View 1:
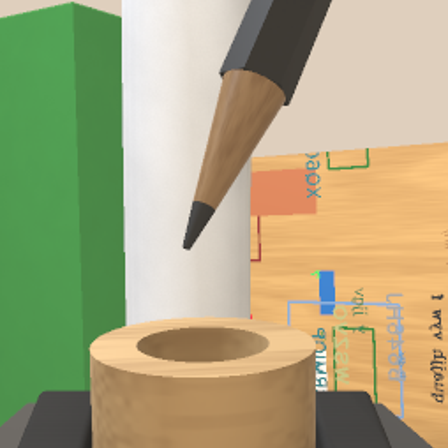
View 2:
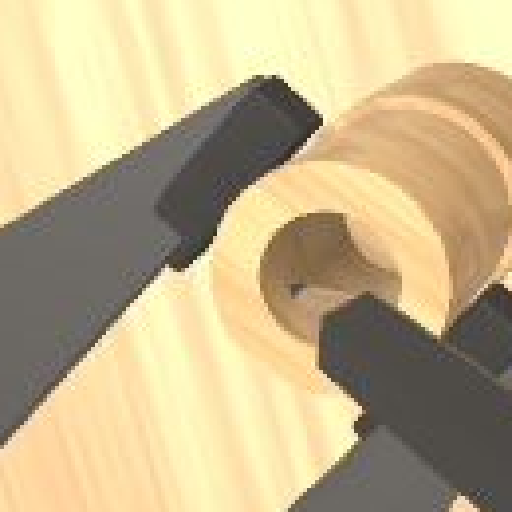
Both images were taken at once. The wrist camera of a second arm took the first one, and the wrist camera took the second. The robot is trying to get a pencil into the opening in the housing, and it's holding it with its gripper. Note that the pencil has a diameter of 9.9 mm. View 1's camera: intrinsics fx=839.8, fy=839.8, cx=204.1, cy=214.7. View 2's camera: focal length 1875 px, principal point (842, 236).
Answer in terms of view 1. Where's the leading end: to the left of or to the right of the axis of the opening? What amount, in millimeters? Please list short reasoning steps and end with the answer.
Leading end at (186, 248), opening at (202, 343)
Gap along the axis ≈ 11.3 mm
Pushed straight in, it lands at (187, 340)
Its miss has a component of 14.9 px to the left
Scale that way ≈ 8.3 px/mm
Offset = 14.9 / 8.3 = 1.8 mm
Answer: Left, 1.8 mm
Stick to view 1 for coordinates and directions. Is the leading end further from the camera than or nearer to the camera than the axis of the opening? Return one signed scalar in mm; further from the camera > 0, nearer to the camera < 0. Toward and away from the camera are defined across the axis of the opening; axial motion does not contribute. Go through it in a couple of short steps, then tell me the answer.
View 1: leading end at (186, 248), opening at (202, 343)
View 2: leading end at (294, 287), opening at (330, 280)
Let g be the gap along the axis, d the offset away from view 1's camera, and s the offset to the right in view 1
s ≈ -1.8 mm
In view 1 it looks 11.3 mm out along the axis: 0.97 g + 0.26 d = 11.3
In view 2 it looks 3.1 mm out along the axis: 0.38 g - 0.92 d - 0.08 s = 3.1
Solving: g = 11.3 mm, d = 1.4 mm
Answer: 1.4
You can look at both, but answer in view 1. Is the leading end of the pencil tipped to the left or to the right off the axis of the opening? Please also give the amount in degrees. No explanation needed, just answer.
Left, 23°
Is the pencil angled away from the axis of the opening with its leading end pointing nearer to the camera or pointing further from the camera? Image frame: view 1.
Nearer
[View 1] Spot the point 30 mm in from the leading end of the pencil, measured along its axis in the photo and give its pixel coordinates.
(273, 42)
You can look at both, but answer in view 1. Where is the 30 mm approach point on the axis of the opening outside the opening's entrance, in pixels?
(198, 89)
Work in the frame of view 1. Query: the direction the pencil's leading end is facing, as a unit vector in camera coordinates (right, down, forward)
[-0.37, 0.88, -0.29]
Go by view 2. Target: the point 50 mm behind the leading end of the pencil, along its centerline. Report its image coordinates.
(467, 423)
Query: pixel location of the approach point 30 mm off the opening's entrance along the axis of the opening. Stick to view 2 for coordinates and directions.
(238, 362)
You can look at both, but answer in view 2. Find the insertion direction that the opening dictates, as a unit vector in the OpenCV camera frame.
[0.02, -0.24, 0.97]
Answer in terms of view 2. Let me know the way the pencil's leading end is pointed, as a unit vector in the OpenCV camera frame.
[-0.53, -0.20, 0.82]
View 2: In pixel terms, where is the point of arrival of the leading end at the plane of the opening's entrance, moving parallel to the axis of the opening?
(326, 261)
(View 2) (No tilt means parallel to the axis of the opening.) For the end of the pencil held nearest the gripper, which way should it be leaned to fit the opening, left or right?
left
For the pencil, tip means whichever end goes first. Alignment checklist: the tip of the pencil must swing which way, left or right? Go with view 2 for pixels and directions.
right
